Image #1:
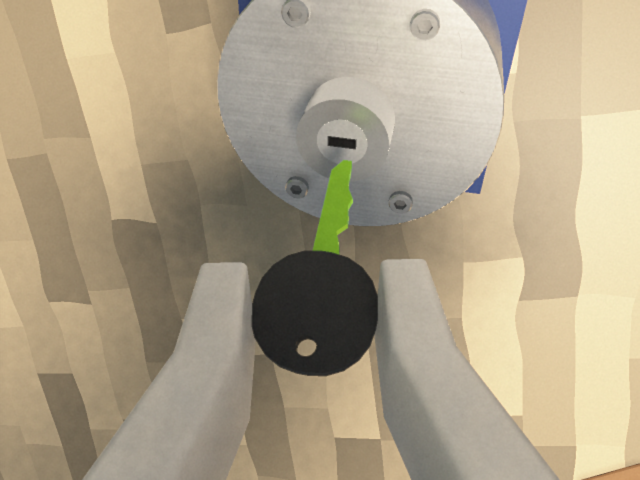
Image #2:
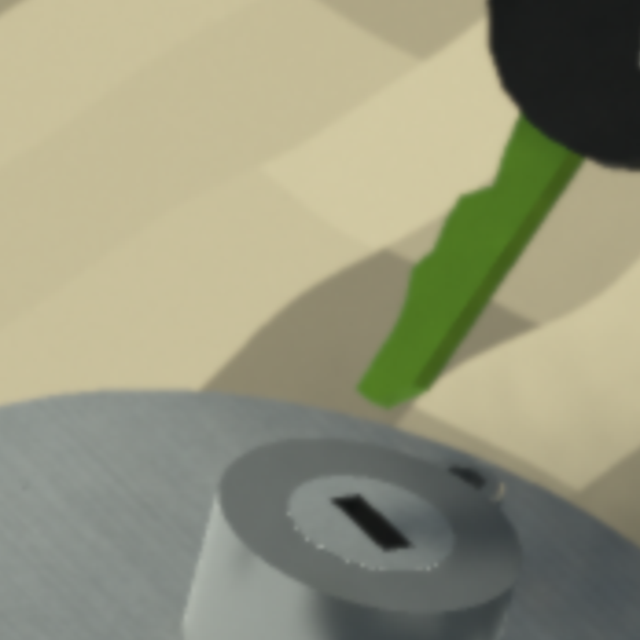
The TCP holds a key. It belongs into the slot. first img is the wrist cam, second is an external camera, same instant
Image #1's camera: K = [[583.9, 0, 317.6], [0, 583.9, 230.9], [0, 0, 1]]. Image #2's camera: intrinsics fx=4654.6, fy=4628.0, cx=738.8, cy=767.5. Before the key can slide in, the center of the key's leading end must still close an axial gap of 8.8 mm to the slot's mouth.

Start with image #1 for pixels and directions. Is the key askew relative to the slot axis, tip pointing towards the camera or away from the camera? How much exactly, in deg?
towards, 24.1°
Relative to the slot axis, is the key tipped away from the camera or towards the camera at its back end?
away
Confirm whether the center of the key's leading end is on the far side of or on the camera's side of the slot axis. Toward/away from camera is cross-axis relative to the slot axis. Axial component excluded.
camera's side
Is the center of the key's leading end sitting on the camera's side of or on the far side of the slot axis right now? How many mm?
camera's side, 1 mm
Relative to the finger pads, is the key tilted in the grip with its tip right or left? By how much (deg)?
right, 13.2°
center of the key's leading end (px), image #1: (347, 162)
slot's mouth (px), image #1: (341, 142)
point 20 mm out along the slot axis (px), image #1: (324, 191)
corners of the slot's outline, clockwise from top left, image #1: (327, 135), (356, 139), (356, 149), (327, 145)
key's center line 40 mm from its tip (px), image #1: (309, 334)
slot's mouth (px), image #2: (371, 523)
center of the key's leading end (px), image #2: (371, 399)
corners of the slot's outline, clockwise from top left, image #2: (328, 499), (359, 494), (415, 546), (384, 552)
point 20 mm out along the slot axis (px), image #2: (439, 284)
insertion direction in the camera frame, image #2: [-0.28, 0.80, 0.53]
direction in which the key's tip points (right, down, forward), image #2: [-0.56, 0.80, 0.22]
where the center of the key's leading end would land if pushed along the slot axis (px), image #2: (342, 501)
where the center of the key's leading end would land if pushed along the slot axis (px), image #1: (354, 142)
